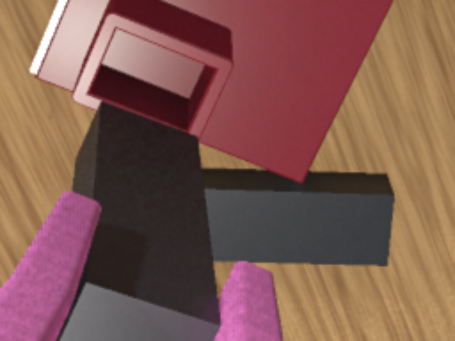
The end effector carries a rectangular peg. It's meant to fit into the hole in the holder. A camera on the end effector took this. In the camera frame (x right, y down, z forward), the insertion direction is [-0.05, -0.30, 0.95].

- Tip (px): (137, 147)
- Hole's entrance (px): (152, 81)
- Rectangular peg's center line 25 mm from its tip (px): (137, 212)
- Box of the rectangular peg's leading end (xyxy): [75, 100, 197, 191]
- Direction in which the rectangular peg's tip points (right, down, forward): [-0.12, -0.33, 0.94]
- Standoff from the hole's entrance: 25.1 mm
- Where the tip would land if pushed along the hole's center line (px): (145, 98)
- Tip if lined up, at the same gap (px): (145, 128)
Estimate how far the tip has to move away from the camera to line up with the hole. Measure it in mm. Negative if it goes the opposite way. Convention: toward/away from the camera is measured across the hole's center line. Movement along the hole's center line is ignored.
-3.9
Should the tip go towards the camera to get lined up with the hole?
Yes
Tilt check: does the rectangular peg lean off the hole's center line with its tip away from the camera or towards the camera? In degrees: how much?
1 degree towards
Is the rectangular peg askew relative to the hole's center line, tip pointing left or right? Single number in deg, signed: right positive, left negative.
-4
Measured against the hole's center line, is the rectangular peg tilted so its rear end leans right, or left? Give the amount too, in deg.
4 degrees right
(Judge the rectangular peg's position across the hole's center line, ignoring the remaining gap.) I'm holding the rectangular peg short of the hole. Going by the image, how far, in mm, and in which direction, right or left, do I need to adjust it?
0.9 mm, right
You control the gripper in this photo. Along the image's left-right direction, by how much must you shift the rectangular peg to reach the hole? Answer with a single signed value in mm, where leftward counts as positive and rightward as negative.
-0.9 mm
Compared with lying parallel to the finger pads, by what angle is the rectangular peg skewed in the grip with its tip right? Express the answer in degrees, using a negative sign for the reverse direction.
-6
